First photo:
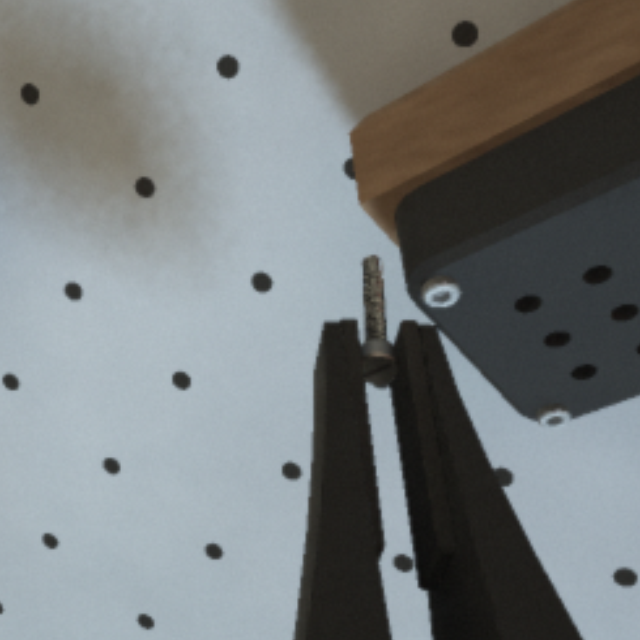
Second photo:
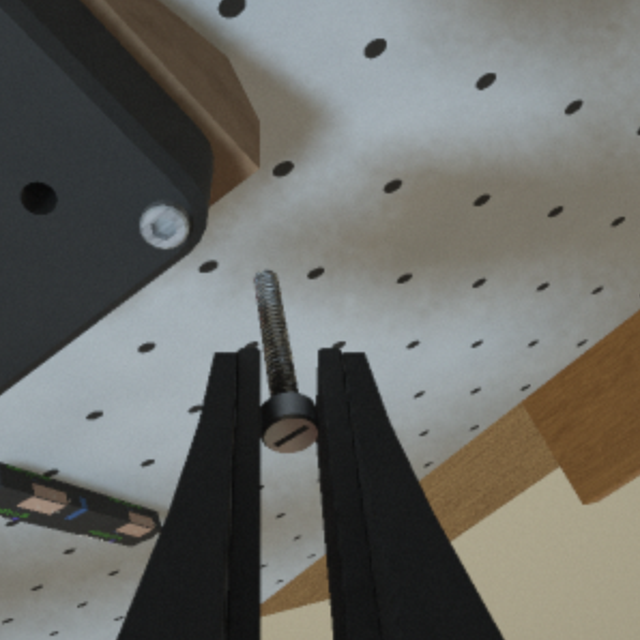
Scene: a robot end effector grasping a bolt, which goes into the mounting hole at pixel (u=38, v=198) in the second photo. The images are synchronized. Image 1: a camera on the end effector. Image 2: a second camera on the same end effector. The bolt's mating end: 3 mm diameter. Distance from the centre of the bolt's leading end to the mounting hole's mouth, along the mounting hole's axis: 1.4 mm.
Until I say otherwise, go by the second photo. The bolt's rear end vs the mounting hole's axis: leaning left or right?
Right
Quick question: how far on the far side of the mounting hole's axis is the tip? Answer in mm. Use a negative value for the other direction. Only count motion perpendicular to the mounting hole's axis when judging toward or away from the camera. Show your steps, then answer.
The second photo: tip at [265, 278], mounting hole at [38, 198]
The first photo: tip at [372, 262], mounting hole at [528, 304]
Let g be the gap along the axis, d the offset away from the second photo's camera, and s the offset to the right in the second photo
s ≈ 27.5 mm
In the second photo it looks -3.6 mm out along the axis: 0.5 g + 0.83 d - 0.24 s = -3.6
In the first photo it looks -11.3 mm out along the axis: 0.78 g - 0.48 d - 0.4 s = -11.3
Solving: g = 1.3 mm, d = 2.8 mm
=> 2.8
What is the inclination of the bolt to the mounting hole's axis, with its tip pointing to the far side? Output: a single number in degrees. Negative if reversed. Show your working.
Tip at [265, 278]
20 mm back along its center line: [287, 411]
If it were straight, that would be at [267, 388]
The difference has a component of 20.6 px to the far side
At about 8.33 px/mm, that's 20.6 / 8.33 = 2.5 mm
Its rear end leans asin(2.5 / 20) = 7° that way, so its tip points to the near side
=> -7
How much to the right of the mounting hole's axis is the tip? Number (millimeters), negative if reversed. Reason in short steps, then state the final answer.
Tip at [265, 278], mounting hole at [38, 198]
Gap along the axis ≈ 1.4 mm
Pushed straight in, it lands at [265, 272]
Its miss has a component of 237.5 px right
Scale that way ≈ 8.62 px/mm
Offset = 237.5 / 8.62 = 27.6 mm
=> 27.6
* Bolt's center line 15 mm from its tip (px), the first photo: [375, 329]
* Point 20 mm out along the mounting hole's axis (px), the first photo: [557, 410]
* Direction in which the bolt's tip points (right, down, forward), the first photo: [0.12, -0.63, 0.76]
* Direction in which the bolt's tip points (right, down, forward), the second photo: [-0.10, -0.57, 0.82]
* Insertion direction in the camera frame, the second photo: [0.00, -0.44, 0.90]
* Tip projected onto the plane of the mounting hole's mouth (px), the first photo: [371, 255]
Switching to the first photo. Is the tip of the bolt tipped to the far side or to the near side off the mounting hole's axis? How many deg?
10° to the far side
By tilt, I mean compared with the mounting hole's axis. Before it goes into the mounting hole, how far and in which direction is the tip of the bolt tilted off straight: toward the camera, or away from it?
10° away from the camera
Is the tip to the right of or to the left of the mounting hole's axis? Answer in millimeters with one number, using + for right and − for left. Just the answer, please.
-20.9
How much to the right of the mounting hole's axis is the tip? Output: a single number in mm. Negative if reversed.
-20.9
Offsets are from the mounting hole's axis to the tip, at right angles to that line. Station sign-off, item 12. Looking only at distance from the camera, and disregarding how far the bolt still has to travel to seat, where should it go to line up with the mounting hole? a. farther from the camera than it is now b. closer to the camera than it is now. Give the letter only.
a
